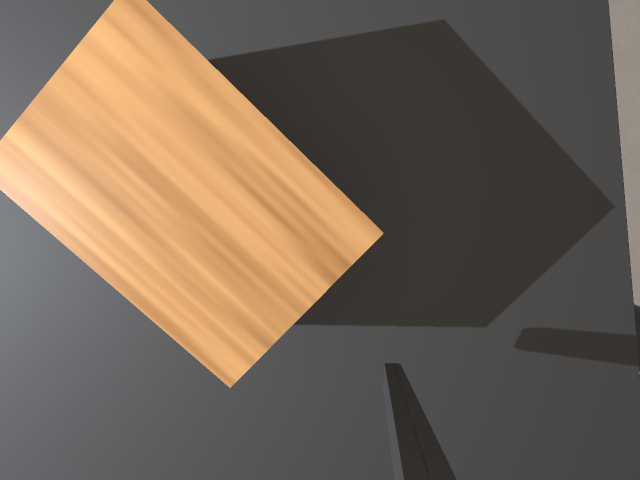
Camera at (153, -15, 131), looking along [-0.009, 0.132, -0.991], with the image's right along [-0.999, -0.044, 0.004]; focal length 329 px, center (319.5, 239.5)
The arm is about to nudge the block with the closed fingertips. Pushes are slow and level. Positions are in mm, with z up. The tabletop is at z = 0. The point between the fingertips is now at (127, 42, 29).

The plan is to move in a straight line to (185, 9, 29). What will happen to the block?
It slides, and turns clockwise by about 15° (seen from above).
